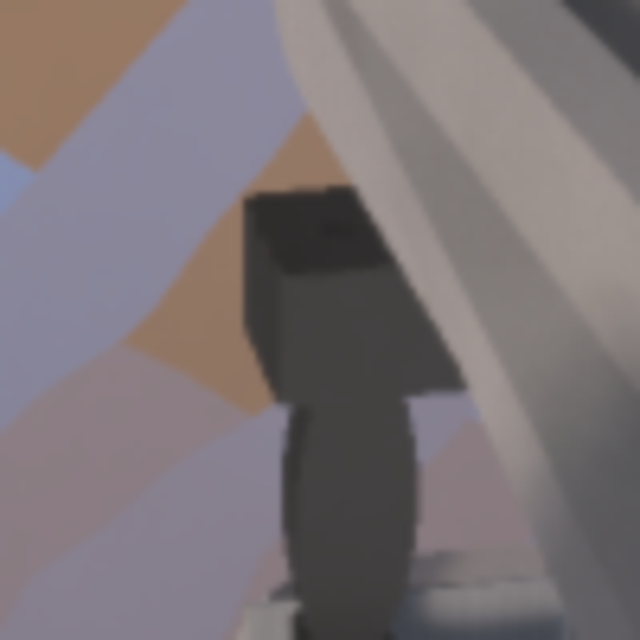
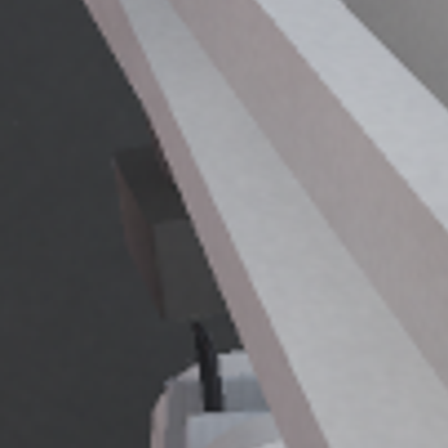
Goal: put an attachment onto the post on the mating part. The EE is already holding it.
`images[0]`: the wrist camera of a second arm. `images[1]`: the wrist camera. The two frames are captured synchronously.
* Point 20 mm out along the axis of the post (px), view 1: (372, 345)
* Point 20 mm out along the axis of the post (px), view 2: (186, 190)
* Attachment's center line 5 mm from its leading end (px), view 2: (188, 238)
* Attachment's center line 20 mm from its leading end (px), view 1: (351, 415)
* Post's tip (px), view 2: (204, 334)
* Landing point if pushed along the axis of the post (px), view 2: (200, 327)
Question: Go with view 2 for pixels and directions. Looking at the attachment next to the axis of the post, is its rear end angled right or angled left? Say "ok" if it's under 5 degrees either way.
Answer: ok
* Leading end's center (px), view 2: (193, 273)
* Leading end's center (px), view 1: (358, 225)
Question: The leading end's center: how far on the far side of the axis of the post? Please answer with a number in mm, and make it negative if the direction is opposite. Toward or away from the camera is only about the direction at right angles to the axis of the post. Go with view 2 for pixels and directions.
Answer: +1
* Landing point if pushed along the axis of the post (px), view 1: (360, 148)
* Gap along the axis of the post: 8 mm
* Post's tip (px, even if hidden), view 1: (378, 147)
